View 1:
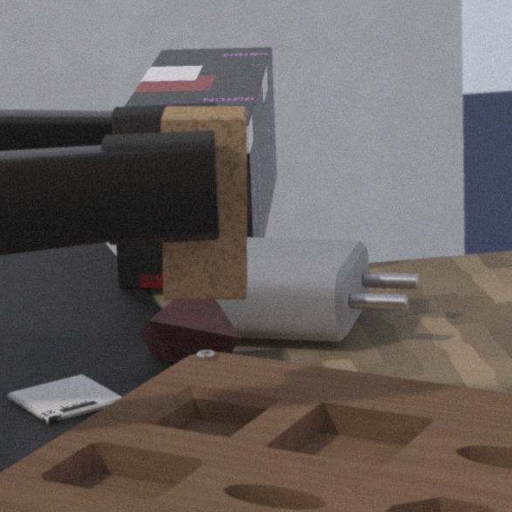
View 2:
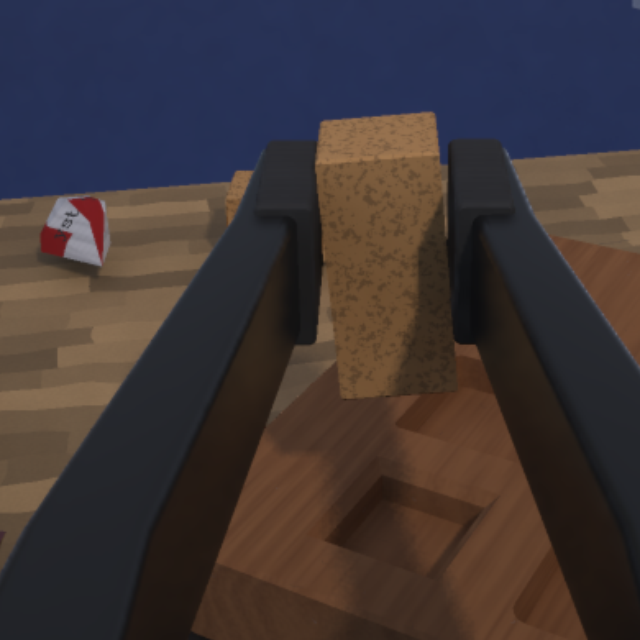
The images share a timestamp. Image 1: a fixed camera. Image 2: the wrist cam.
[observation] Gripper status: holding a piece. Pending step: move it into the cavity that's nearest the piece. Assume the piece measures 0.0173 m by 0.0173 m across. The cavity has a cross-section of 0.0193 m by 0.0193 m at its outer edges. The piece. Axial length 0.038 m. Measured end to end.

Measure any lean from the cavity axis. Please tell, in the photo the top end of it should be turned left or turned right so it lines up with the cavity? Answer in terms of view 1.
left
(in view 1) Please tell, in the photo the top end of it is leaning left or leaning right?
right
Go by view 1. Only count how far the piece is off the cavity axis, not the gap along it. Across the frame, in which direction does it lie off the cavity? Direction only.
right
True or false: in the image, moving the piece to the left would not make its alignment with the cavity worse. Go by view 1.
True
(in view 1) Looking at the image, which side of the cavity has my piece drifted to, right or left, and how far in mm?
Right, 0.7 mm
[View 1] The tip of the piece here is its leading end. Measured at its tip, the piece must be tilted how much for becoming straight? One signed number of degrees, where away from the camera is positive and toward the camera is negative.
+4°
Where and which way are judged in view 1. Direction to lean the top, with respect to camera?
Toward the camera.
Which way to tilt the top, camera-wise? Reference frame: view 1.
Toward the camera.
